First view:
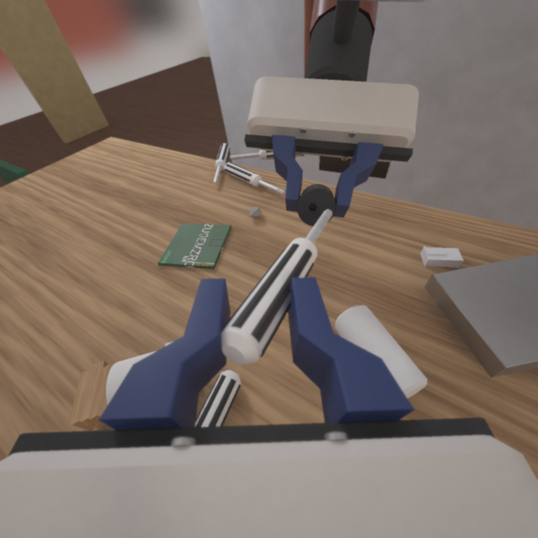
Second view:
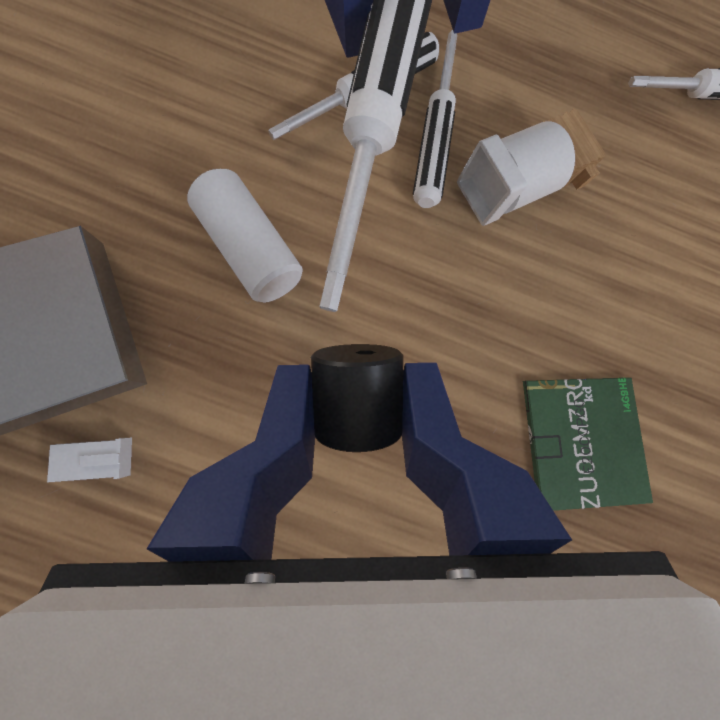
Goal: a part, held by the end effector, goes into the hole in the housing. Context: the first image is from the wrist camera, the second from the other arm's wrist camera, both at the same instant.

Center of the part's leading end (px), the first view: (328, 212)
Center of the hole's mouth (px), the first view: (312, 207)
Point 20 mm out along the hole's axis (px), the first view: (311, 213)
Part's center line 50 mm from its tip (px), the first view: (302, 252)
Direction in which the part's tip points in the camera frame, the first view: [0.43, -0.55, 0.72]
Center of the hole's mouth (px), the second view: (365, 352)
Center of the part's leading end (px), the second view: (327, 310)
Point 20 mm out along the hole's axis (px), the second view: (364, 279)
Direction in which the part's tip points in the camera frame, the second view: [-0.23, 0.97, 0.02]
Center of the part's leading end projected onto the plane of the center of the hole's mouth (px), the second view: (329, 353)
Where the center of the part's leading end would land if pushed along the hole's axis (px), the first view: (327, 208)

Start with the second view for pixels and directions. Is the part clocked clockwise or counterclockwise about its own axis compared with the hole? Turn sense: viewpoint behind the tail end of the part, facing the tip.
Clockwise

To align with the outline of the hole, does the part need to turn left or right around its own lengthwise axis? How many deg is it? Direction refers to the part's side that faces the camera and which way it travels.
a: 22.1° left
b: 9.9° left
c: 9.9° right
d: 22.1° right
d

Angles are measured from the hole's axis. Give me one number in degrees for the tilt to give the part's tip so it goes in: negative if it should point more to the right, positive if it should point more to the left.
-14.8°

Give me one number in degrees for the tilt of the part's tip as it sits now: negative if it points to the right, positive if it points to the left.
+14.8°

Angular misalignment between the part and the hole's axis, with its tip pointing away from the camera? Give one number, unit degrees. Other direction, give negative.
-12.0

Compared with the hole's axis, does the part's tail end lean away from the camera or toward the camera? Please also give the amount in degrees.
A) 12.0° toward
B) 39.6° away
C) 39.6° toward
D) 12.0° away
D
